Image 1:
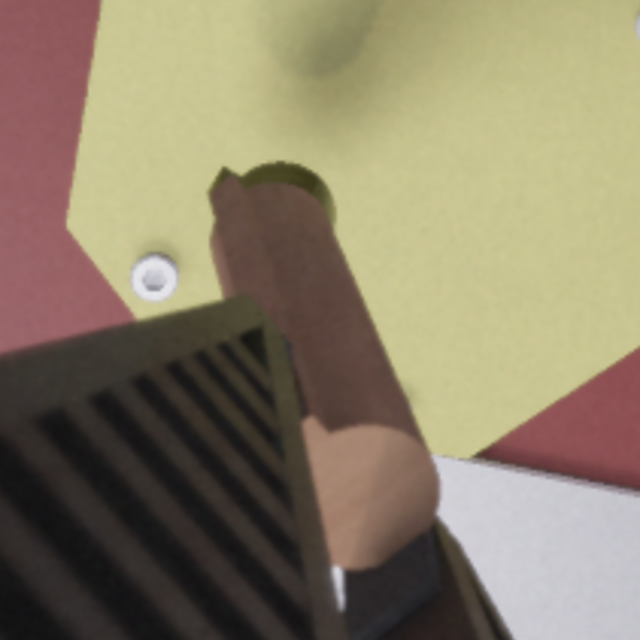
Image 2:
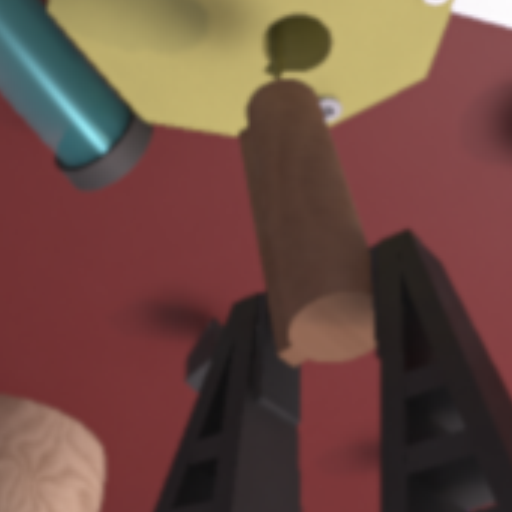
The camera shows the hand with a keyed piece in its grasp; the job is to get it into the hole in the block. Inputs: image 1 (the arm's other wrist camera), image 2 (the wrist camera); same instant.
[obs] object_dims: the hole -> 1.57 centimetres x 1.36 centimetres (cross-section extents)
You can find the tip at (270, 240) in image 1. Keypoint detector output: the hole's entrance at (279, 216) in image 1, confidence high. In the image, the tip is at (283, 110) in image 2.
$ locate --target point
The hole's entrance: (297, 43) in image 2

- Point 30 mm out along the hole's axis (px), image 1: (298, 309)
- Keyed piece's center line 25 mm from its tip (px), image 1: (308, 347)
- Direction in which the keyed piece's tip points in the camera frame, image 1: [-0.14, -0.34, 0.93]
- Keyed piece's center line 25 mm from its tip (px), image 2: (306, 199)
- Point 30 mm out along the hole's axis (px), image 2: (308, 144)
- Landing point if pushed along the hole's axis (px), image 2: (278, 52)
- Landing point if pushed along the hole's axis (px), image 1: (261, 189)

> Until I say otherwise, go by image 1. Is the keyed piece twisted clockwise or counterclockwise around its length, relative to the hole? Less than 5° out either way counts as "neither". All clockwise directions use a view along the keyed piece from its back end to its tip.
Clockwise

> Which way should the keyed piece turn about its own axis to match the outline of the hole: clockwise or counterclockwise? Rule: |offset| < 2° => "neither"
Counterclockwise

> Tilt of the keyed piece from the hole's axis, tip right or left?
Left

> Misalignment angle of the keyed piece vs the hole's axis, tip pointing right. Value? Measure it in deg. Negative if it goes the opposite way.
-4

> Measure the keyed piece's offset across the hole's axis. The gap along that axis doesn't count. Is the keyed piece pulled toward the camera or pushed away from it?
pulled

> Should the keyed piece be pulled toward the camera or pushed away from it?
pushed

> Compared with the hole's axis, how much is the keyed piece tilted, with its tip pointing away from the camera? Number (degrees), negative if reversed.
-6

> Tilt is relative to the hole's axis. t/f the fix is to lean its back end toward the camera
true
